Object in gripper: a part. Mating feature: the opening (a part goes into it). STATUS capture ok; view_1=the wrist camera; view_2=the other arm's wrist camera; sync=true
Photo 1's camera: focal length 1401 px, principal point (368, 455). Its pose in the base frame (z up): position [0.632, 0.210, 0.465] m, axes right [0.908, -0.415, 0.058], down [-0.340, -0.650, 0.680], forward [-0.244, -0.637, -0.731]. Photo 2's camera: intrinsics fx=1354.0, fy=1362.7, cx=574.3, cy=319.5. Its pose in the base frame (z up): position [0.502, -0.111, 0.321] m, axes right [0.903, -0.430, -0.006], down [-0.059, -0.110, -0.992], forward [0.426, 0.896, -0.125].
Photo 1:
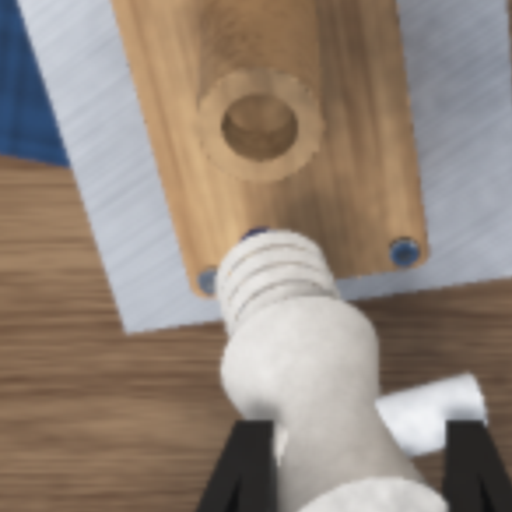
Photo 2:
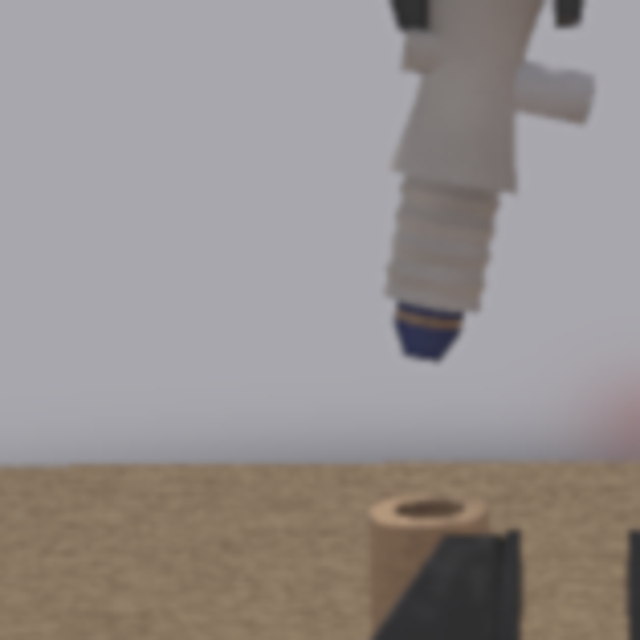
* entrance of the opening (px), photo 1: (259, 128)
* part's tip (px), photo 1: (259, 245)
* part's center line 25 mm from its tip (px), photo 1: (294, 343)
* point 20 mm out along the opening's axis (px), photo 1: (260, 194)
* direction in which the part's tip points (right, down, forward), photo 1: [-0.25, -0.65, 0.72]
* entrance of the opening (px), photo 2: (429, 509)
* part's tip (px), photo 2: (422, 357)
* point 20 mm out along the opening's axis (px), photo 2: (426, 394)
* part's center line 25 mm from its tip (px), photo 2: (448, 209)
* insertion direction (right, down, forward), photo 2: [0.01, 0.99, 0.13]
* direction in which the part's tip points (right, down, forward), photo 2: [-0.18, 0.98, 0.10]
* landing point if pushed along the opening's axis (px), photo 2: (425, 516)
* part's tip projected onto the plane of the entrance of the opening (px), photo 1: (259, 152)
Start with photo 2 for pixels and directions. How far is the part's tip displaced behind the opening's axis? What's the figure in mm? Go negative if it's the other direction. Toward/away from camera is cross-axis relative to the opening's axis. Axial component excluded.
-4.4
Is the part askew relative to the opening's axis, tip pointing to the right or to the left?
left
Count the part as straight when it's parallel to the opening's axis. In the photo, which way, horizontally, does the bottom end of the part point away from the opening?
Left
